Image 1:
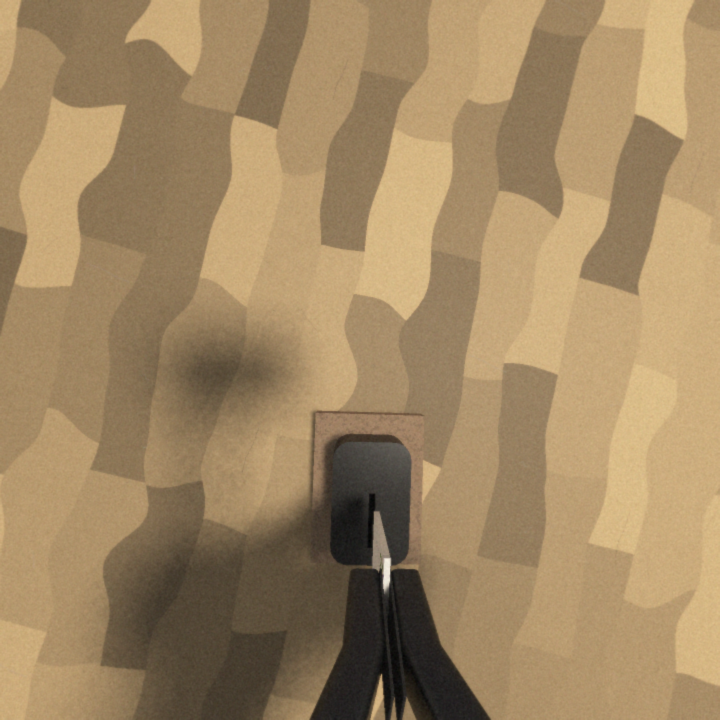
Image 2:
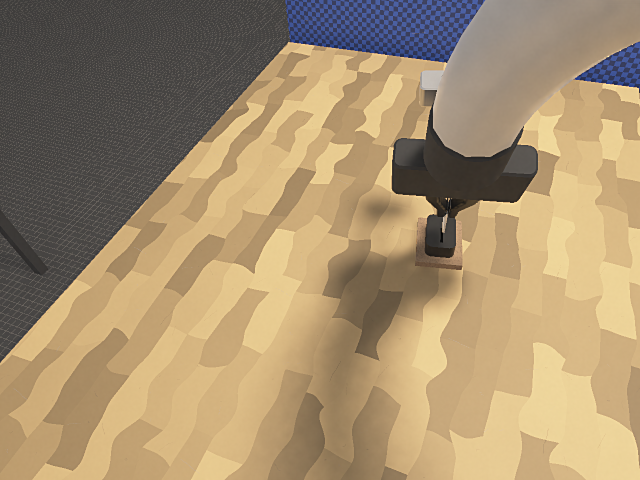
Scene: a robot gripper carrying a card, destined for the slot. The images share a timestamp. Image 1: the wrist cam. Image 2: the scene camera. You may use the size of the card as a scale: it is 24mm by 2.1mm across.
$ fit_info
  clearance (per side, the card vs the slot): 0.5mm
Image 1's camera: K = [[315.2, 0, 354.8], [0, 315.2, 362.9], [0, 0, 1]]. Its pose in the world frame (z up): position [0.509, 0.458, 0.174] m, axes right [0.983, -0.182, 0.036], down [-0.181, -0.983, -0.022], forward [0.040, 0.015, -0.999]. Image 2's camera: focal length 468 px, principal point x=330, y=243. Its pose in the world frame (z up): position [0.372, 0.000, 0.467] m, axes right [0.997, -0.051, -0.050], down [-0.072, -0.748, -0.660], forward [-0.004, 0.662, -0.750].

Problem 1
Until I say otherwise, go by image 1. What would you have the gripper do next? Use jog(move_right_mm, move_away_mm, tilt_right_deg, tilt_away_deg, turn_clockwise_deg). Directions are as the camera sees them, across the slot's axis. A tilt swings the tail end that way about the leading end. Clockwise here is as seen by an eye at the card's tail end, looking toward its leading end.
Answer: jog(-0.2, 0.0, 0, 0, 0)
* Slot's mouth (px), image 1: x=371, y=520
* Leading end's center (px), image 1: x=375, y=541
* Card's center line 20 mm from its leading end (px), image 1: x=381, y=572
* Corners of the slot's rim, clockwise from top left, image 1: x=369, y=493, x=375, y=493, x=374, y=548, x=367, y=548
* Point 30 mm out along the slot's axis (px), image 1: x=378, y=559
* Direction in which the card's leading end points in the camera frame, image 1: [-0.03, 0.02, 1.00]
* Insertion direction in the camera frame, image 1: [-0.04, 0.02, 1.00]
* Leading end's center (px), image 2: x=443, y=225
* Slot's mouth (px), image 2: x=441, y=235
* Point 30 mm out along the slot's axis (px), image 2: x=444, y=218
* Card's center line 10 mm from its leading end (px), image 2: x=444, y=219
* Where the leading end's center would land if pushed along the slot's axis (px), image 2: x=441, y=235
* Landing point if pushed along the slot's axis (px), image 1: x=371, y=520
